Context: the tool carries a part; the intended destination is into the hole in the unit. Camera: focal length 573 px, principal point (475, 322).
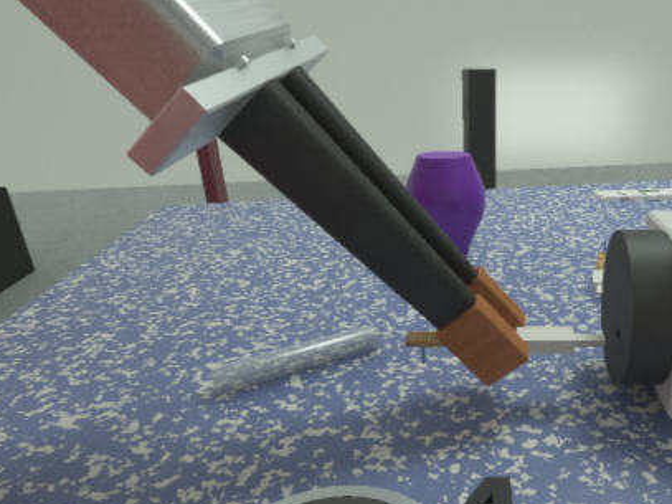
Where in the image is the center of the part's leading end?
(603, 340)
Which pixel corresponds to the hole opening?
(617, 335)
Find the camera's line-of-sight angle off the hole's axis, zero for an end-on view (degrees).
78°
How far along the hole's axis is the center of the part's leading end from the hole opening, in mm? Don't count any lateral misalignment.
4.5 mm
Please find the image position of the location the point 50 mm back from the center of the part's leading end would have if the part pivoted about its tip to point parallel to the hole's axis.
(442, 339)
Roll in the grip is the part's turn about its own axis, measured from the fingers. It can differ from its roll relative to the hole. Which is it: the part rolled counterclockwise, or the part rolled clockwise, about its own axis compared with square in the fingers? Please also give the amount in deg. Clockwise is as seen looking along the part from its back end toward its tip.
Can't tell exactly from this view: somewhere between 34° clockwise and 23° counterclockwise. I'd look again from closer, or from another side.
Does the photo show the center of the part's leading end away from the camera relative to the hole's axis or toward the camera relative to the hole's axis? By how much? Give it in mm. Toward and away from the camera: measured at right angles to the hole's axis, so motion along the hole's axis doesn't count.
Can't tell exactly from this view: probably between 5.0 mm toward and 6.0 mm away. A closer look or another angle would help.
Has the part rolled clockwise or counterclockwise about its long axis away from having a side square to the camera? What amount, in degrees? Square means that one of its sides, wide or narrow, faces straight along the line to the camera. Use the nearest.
Unclear from this view: probably between 63° clockwise and 7° clockwise. A closer look or another angle would help.
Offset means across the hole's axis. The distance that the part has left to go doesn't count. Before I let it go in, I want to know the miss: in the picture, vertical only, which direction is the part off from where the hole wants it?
Down
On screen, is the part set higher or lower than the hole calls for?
lower
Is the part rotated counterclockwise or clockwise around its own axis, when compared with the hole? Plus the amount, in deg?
Hard to tell from this view: somewhere between 52° clockwise and 5° counterclockwise. A closer look or another angle would help.
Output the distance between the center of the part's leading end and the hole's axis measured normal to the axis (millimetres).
2.0 mm
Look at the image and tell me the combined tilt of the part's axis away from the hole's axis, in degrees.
0°
